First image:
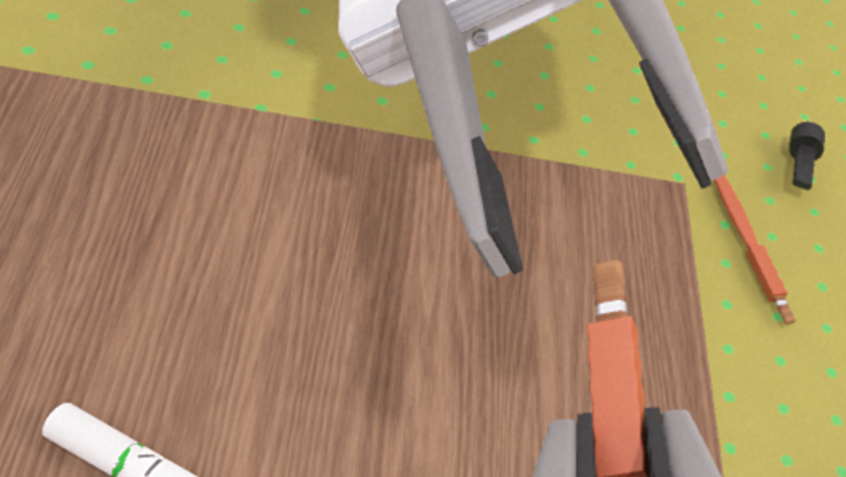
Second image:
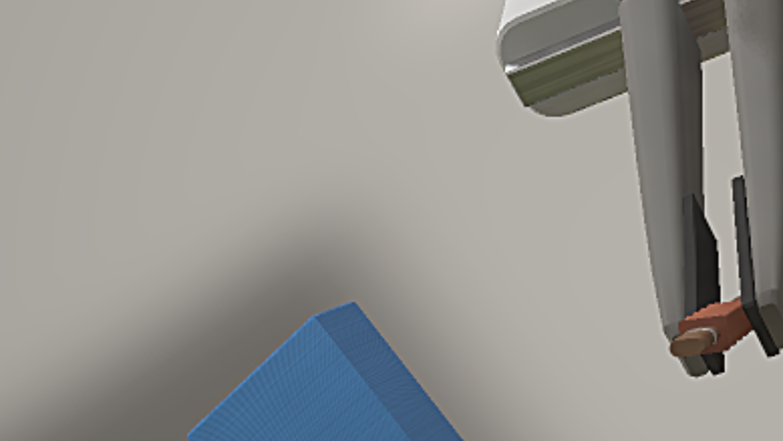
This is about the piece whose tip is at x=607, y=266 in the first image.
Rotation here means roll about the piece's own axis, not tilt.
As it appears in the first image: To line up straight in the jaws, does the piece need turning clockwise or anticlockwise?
clockwise
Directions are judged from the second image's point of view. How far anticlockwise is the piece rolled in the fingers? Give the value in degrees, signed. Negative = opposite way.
-11.0
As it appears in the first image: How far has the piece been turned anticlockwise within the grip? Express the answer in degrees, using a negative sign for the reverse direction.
11.0
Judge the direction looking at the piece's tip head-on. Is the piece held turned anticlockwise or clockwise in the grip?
clockwise
